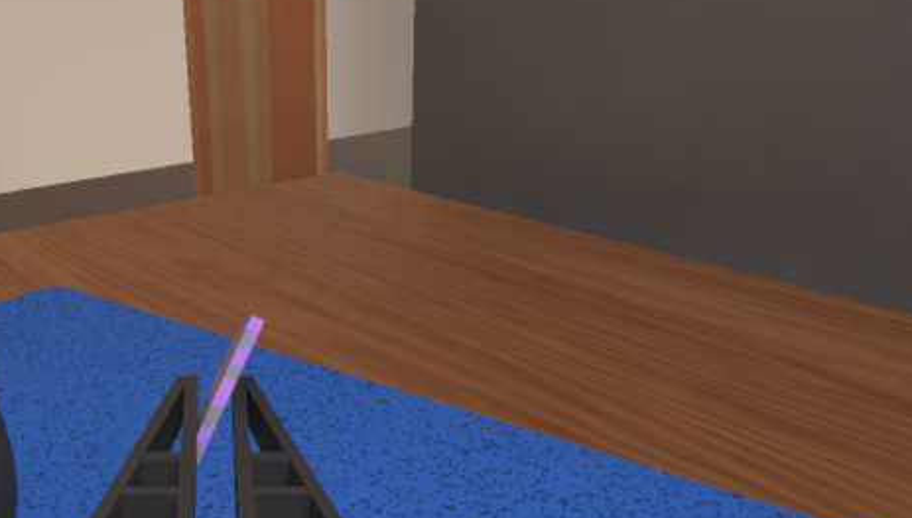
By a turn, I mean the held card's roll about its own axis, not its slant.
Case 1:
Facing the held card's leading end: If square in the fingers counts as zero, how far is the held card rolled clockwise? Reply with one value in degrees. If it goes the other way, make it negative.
-25

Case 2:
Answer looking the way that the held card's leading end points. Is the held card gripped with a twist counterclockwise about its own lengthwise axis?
No

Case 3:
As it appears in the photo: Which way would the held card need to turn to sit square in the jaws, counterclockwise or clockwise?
Counterclockwise
